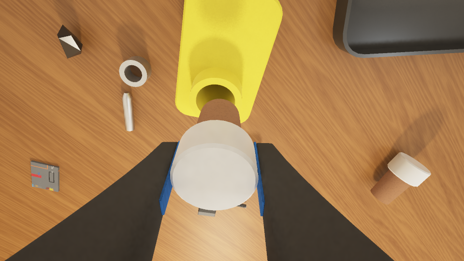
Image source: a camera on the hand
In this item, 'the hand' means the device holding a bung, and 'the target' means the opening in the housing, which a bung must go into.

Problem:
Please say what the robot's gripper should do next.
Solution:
Tilt the bung's tail end 9° to the far side, pivoting on its leading end. Shift the bung 3.0 mm left and 2.9 mm to the far side. Then guide it straight in.

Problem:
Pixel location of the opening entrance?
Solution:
x=215, y=101

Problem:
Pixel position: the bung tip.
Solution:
x=219, y=116

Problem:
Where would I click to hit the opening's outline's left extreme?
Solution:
x=195, y=99

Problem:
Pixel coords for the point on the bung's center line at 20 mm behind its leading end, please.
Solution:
x=217, y=139

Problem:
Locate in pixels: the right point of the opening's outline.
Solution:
x=235, y=104

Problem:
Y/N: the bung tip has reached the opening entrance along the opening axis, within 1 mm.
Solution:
no

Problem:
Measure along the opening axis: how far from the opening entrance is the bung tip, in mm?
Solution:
17.2 mm

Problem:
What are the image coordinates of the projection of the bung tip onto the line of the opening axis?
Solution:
x=213, y=120

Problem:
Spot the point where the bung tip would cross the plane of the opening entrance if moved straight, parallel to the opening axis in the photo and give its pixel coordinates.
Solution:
x=221, y=98
